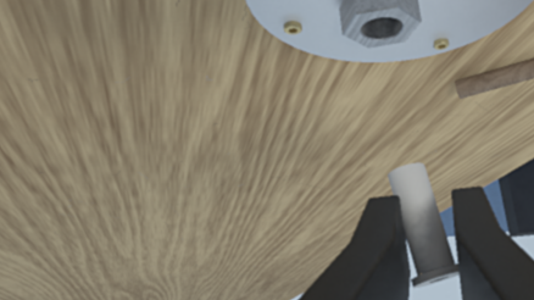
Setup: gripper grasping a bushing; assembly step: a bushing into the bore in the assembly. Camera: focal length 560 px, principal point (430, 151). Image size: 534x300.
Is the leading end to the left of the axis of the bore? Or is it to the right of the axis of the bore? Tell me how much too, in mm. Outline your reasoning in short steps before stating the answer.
Leading end at (406, 170), bore at (382, 29)
Gap along the axis ≈ 40.9 mm
Pushed straight in, it lands at (385, 34)
Its miss has a component of 2.8 px to the right
Scale that way ≈ 3.54 px/mm
Offset = 2.8 / 3.54 = 0.8 mm
So: Right, 0.8 mm
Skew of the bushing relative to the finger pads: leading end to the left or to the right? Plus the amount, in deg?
Left, 12°
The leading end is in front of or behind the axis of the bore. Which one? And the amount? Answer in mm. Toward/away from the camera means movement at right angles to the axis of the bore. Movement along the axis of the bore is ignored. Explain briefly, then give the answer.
Leading end at (406, 170), bore at (382, 29)
Gap along the axis ≈ 40.9 mm
Pushed straight in, it lands at (385, 34)
Its miss has a component of 5.4 px away from the viewer
Scale that way ≈ 1.83 px/mm
Offset = 5.4 / 1.83 = 3.0 mm
So: Behind, 3.0 mm
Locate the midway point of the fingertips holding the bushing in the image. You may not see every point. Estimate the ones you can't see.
(430, 233)
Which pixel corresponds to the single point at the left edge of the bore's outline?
(361, 32)
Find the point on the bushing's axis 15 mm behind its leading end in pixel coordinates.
(422, 224)
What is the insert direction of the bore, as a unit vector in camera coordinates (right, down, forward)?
[-0.16, -0.94, 0.30]
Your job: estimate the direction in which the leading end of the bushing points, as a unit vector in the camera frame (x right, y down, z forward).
[-0.29, -0.91, 0.30]
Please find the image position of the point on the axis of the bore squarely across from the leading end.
(402, 168)
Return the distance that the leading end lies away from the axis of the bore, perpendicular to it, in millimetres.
3.1 mm
